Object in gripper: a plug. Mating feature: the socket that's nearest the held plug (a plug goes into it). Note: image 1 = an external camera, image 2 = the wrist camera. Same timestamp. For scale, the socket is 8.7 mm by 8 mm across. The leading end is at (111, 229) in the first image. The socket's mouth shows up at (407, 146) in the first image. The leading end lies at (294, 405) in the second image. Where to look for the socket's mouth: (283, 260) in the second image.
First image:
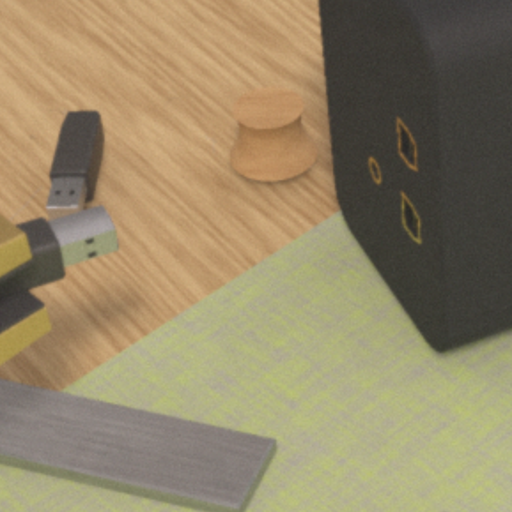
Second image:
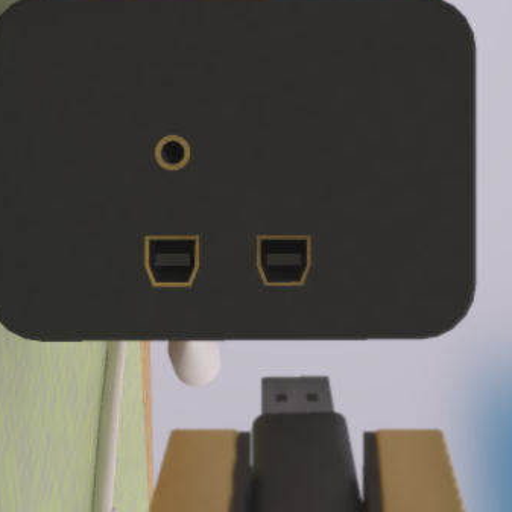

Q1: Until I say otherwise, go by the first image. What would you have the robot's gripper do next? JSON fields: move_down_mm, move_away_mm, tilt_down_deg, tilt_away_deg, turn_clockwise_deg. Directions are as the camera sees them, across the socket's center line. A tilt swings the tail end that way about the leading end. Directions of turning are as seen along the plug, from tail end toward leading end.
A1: {"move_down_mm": 1.8, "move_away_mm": -0.3, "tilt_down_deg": 0, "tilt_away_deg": 3, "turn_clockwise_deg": 0}
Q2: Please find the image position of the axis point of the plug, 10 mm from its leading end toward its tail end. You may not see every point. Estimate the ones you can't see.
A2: (64, 244)
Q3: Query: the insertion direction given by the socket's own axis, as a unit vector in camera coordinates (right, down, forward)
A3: [0.90, -0.31, 0.30]
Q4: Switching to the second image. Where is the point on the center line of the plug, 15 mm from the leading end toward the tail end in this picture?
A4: (300, 473)
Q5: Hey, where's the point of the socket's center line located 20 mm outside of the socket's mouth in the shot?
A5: (283, 294)
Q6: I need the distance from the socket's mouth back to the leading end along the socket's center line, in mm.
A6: 66
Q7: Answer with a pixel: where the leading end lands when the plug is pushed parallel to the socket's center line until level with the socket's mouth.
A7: (290, 253)
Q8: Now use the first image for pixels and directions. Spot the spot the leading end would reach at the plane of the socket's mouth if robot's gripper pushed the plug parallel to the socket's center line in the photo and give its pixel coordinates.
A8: (404, 138)
